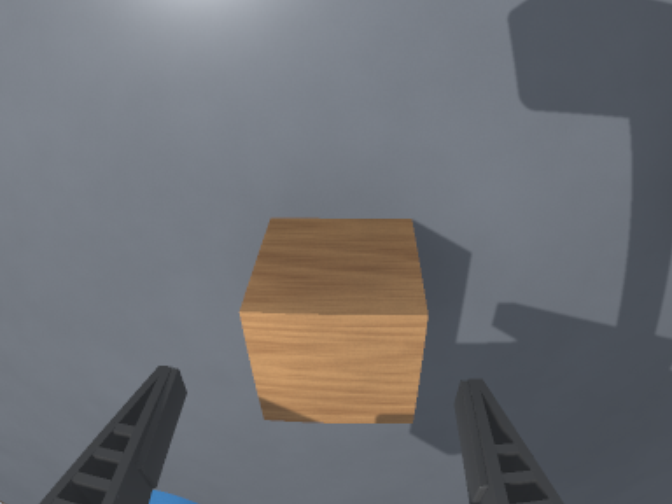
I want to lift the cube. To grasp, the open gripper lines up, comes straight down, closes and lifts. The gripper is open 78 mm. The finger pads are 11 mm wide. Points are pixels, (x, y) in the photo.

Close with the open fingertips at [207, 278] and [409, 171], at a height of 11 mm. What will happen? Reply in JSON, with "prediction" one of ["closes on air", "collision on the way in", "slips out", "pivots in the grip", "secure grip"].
{"prediction": "slips out"}
